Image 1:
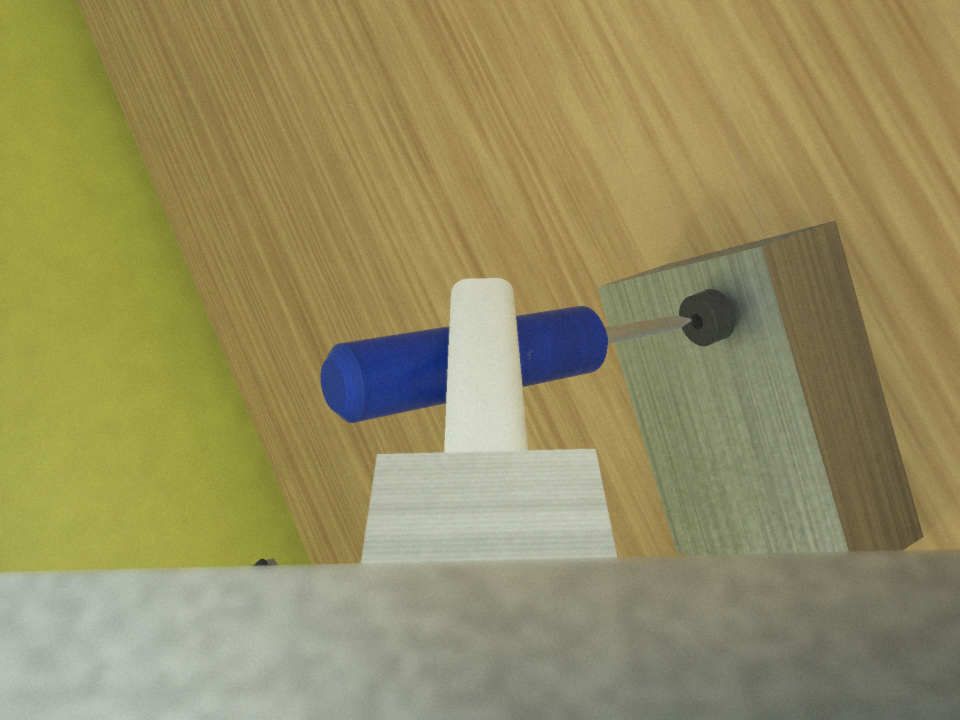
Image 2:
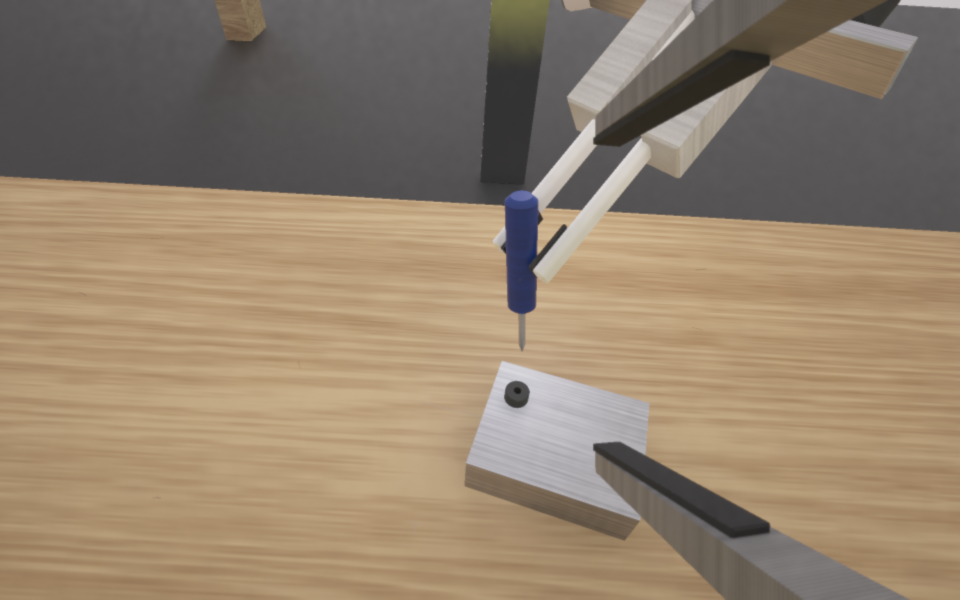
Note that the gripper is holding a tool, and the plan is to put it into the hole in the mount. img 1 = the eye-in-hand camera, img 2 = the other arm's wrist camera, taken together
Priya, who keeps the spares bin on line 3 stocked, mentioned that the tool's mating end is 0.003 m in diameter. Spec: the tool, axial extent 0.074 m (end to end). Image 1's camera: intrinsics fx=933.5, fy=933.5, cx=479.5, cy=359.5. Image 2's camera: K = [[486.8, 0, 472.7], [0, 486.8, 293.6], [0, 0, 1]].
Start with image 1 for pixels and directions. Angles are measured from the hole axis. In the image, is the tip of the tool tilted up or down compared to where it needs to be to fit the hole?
down
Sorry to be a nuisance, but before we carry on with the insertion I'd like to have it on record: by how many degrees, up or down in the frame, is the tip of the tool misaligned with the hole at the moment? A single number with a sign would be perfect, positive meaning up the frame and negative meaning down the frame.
-7°
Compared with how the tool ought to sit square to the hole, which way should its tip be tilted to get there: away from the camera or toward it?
Toward it
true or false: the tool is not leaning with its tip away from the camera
false
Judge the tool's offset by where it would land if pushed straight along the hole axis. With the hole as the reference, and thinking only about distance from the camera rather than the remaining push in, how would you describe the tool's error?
Closer to the camera than the target
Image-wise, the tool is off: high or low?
High
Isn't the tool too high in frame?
Yes
